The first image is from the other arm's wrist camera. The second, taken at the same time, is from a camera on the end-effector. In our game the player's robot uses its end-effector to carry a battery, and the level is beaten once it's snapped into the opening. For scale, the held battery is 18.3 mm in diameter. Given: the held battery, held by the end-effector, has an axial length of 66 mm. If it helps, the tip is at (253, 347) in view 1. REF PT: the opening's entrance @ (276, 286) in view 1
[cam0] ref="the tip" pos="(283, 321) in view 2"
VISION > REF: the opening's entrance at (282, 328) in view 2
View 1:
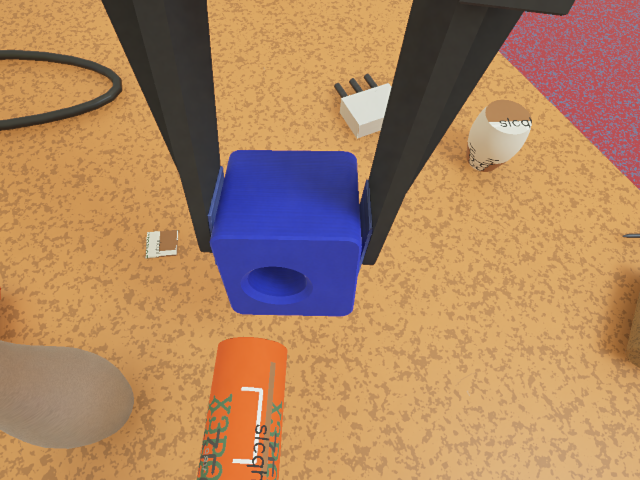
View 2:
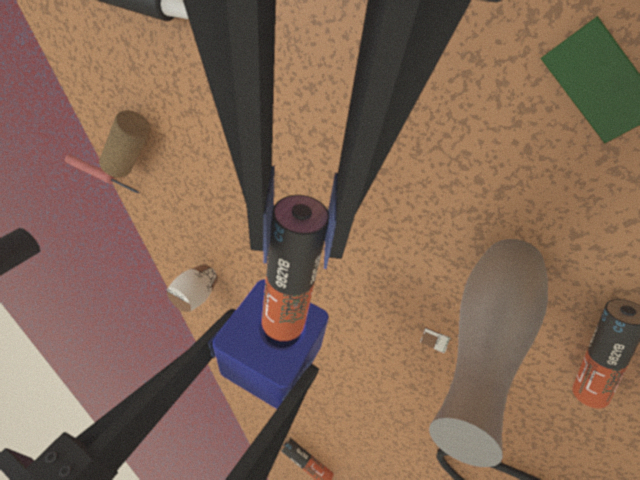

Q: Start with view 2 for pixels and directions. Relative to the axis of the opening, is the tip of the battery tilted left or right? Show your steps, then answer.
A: Tip at (283, 321)
50 mm back along its center line: (296, 244)
If it were straight, that would be at (288, 253)
The difference has a component of 7.3 px right
At about 2.98 px/mm, that's 7.3 / 2.98 = 2.4 mm
Its back end leans asin(2.4 / 50) = 3° that way, so its tip points left
=> Left
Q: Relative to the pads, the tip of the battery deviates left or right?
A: Left
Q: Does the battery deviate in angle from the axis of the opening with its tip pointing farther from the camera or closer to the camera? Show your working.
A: If it were straight, the battery would be seen about 26° from end-on
It's seen about 31° from end-on
Its back end leans 31 - 26 = 5° farther from the camera, so its tip points closer to the camera
=> Closer
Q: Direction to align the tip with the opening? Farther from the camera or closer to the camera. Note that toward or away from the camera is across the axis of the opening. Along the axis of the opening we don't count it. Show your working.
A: View 2: tip at (283, 321), opening at (282, 328)
View 1: tip at (253, 347), opening at (276, 286)
Let g be the gap along the axis, d the offset away from view 2's camera, and s the offset to the right in view 2
s ≈ 0.1 mm
In view 2 it looks 2.6 mm out along the axis: 0.43 g + 0.9 d = 2.6
In view 1 it looks 16.4 mm out along the axis: 0.86 g + 0.42 d + 0.29 s = 16.4
Solving: g = 23.0 mm, d = -8.1 mm
=> Farther
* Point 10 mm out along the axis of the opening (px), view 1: (274, 315)
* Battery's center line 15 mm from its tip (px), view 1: (246, 407)
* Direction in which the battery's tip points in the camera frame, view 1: [0.03, -0.84, 0.54]
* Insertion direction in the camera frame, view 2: [-0.10, 0.61, 0.79]
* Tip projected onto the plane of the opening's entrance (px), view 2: (281, 344)
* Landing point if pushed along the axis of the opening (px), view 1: (262, 274)
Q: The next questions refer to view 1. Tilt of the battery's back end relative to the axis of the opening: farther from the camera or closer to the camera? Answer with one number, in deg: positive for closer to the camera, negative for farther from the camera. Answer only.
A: -5
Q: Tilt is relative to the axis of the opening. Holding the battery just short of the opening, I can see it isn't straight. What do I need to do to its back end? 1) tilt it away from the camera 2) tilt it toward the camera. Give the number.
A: 2
